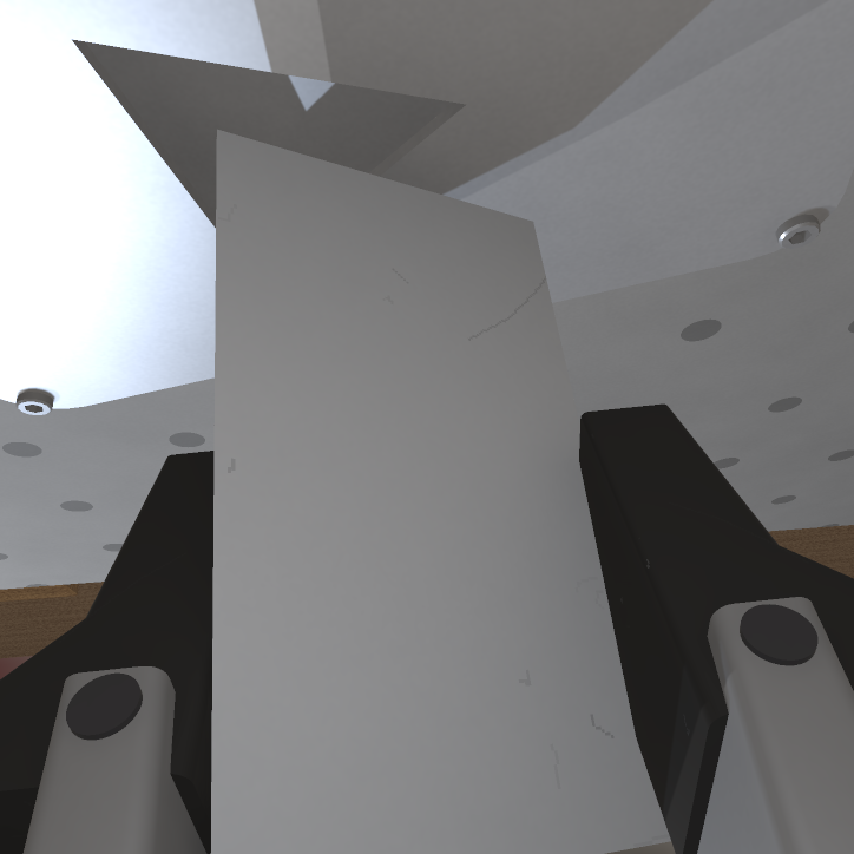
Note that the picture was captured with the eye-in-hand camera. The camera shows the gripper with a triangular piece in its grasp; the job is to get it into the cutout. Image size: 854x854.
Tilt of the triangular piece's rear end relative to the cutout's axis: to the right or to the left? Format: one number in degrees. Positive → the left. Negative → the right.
-1.0
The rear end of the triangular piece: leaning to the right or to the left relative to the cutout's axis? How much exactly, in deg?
Right, 1.0°
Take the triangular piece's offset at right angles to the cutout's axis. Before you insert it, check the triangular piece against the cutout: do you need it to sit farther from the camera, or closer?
Closer
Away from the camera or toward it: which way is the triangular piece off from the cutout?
away
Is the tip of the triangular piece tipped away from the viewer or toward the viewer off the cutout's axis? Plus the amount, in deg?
0.0°
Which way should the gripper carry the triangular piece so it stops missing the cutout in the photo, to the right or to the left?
It should carry it to the left.
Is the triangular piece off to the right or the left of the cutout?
It's off to the right.
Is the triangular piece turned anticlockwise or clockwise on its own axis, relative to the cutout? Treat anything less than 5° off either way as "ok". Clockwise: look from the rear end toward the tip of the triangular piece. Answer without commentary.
Clockwise
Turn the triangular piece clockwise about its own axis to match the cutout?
No
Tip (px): (352, 242)
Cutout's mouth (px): (271, 157)
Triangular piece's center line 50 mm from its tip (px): (390, 659)
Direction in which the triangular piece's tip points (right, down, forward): [-0.11, -0.89, 0.45]
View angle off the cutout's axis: 44.4°
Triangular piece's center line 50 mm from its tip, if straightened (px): (381, 660)
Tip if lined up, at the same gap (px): (272, 209)
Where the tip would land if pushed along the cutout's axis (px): (348, 193)
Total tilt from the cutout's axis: 1.0°
